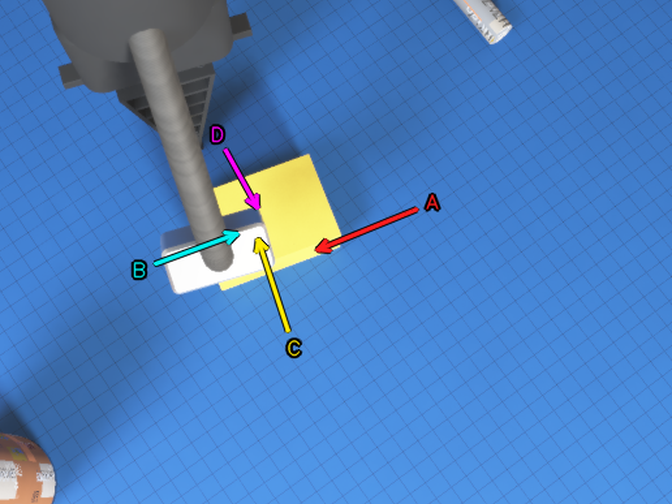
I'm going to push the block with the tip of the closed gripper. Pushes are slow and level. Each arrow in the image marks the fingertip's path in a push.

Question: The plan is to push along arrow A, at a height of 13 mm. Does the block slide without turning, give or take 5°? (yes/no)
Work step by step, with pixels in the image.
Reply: The push goes from (416, 209) to (318, 249).
In the image, it goes mostly left.
The center of mass is at (265, 223).
The push's line passes below the center of mass.
Pushing left, below the center of mass, turns it clockwise.
Answer: no
